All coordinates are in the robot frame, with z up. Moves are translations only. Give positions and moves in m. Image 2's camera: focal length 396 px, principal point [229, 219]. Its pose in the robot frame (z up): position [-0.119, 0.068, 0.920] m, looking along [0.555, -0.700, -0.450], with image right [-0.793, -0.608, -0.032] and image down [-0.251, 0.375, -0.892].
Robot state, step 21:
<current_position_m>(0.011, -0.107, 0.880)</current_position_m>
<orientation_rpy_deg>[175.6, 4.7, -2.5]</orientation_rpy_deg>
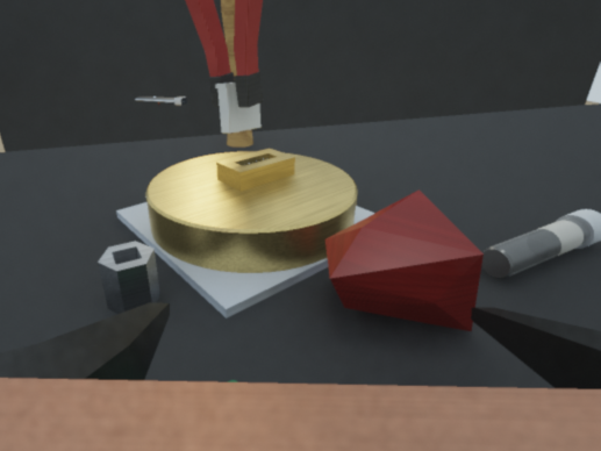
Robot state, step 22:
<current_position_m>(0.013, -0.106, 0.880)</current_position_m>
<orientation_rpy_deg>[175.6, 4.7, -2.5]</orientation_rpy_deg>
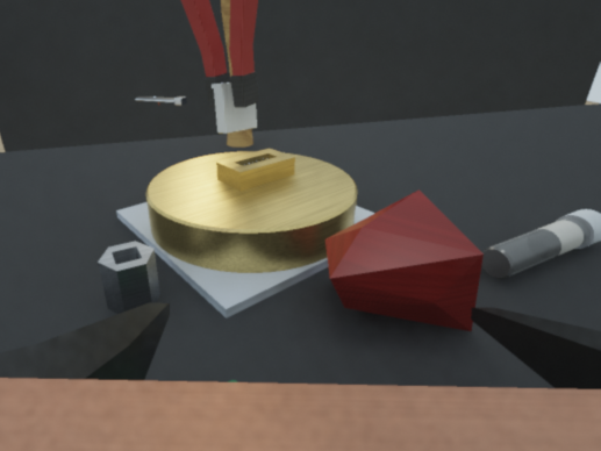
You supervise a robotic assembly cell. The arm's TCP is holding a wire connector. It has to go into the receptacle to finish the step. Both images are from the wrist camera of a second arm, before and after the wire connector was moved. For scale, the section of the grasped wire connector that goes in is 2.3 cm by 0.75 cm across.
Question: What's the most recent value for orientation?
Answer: [175.6, 4.7, -2.5]

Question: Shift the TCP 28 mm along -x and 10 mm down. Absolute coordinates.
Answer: (-0.015, -0.106, 0.870)
